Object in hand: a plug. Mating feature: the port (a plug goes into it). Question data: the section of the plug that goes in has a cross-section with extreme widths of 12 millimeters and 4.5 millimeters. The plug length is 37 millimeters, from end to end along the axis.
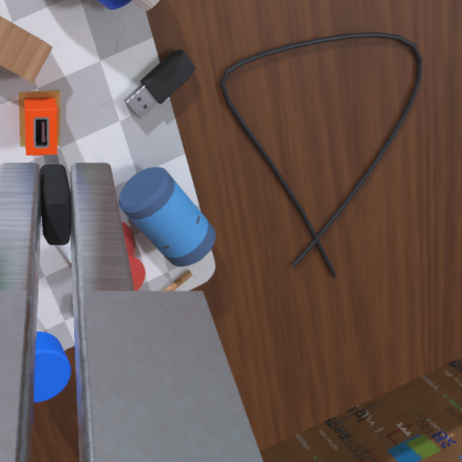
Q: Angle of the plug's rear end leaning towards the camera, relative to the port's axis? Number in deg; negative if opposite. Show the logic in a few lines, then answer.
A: If it were straight, the plug would be seen about 22° from end-on
It's seen about 22° from end-on
Its rear end leans 22 - 22 = 0°
Final answer: 0
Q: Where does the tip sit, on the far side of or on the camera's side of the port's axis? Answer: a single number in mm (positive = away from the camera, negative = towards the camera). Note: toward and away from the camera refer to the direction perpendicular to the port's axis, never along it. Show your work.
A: Tip at (50, 172), port at (41, 132)
Gap along the axis ≈ 87.1 mm
Pushed straight in, it lands at (40, 98)
Its miss has a component of 34.2 px towards the camera
Scale that way ≈ 2.17 px/mm
Offset = 34.2 / 2.17 = 15.8 mm
Final answer: -15.8
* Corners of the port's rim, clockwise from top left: (35, 119), (46, 119), (47, 145), (36, 146)
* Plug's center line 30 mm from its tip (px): (56, 213)
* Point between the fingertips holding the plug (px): (55, 194)
